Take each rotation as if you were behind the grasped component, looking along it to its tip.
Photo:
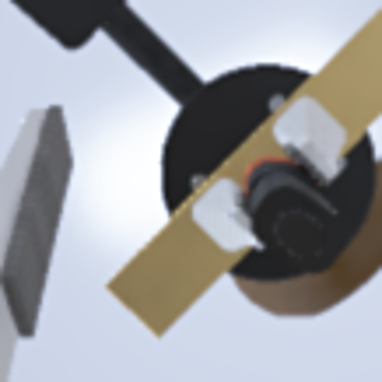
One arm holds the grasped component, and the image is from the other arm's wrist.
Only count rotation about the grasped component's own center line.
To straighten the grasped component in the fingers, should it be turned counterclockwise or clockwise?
counterclockwise
